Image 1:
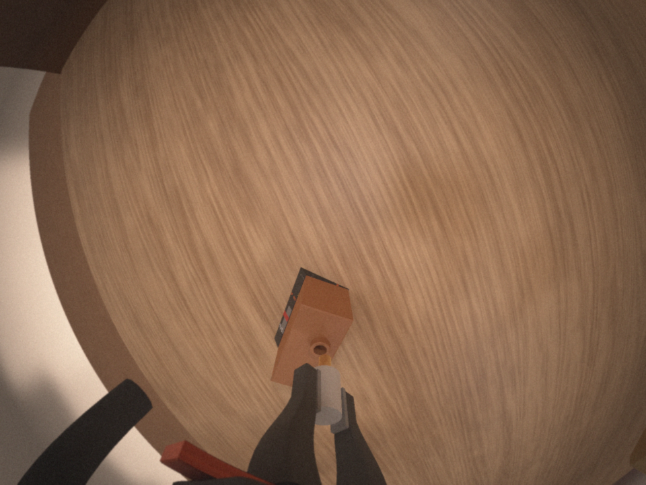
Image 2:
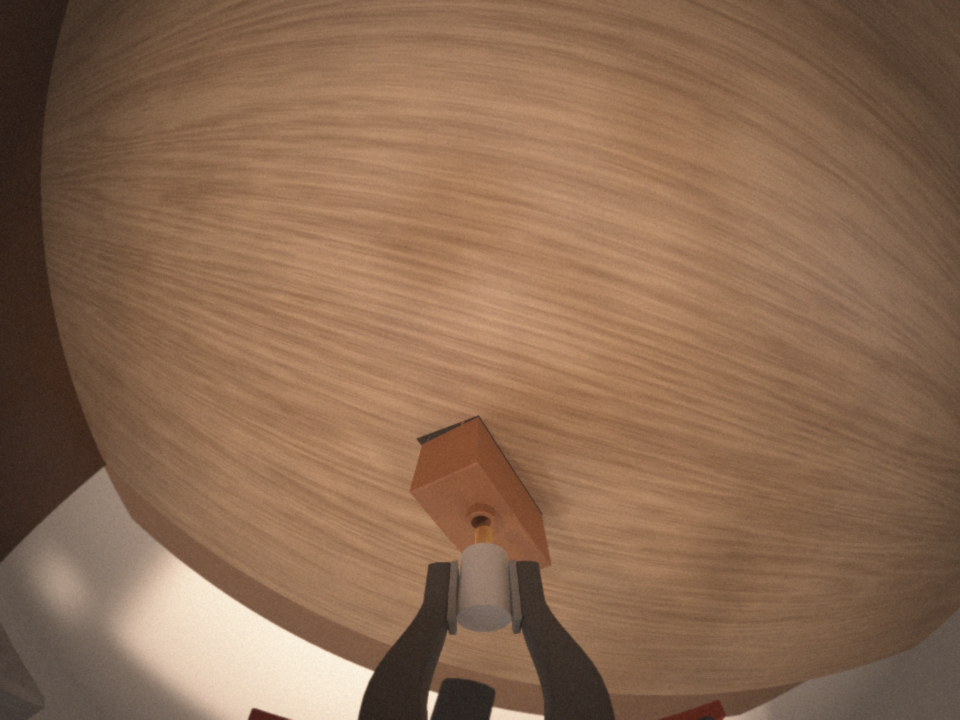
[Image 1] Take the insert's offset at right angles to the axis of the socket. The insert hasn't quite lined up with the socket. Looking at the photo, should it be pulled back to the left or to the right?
It should be pulled back to the left.
